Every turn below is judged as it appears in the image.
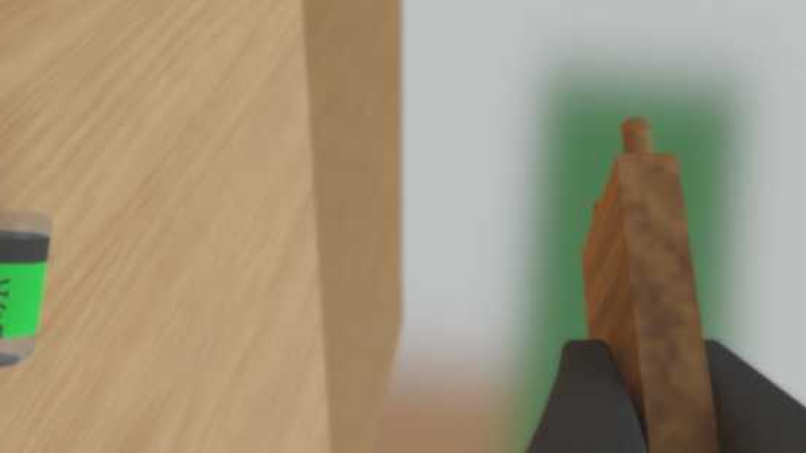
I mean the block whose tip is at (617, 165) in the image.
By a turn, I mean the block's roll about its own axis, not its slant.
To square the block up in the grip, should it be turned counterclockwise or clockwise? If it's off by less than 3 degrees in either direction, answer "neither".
neither
